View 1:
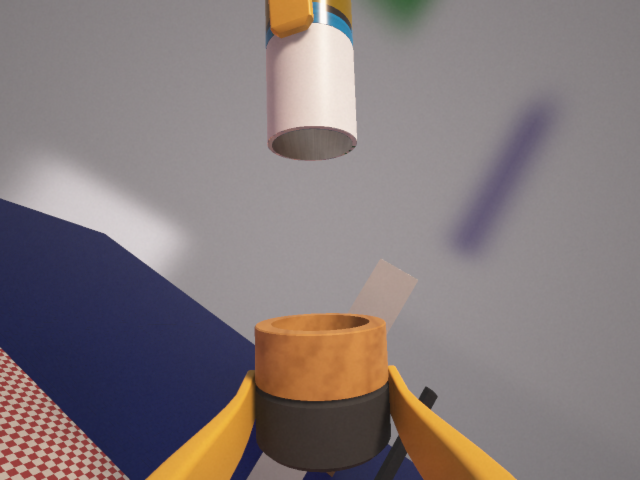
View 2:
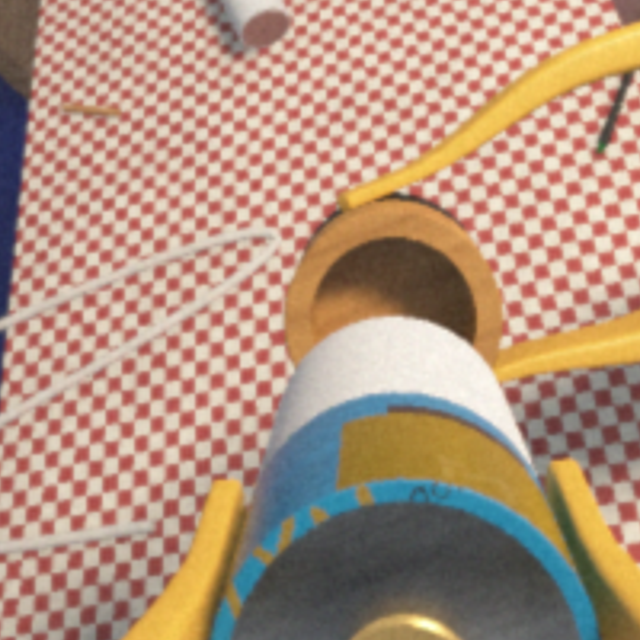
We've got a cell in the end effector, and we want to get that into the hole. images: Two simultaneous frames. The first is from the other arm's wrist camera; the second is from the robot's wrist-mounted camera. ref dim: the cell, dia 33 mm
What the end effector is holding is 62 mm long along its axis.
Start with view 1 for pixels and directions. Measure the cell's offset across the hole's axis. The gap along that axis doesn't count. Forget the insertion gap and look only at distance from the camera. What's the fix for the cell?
Move it toward the camera.
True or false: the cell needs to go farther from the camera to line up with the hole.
False
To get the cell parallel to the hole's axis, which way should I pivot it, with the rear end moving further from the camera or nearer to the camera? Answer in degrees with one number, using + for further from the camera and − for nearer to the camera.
0
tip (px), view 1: (312, 146)
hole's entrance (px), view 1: (320, 321)
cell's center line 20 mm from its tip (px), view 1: (310, 95)
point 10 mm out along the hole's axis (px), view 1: (319, 292)
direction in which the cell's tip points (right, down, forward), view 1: [0.03, 1.00, -0.09]
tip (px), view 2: (392, 433)
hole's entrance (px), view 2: (393, 320)
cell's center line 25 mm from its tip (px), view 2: (396, 505)
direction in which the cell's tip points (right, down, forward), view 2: [-0.01, 0.02, 1.00]
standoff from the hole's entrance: 63.4 mm
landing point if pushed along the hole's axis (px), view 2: (386, 328)
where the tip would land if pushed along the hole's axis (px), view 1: (317, 320)
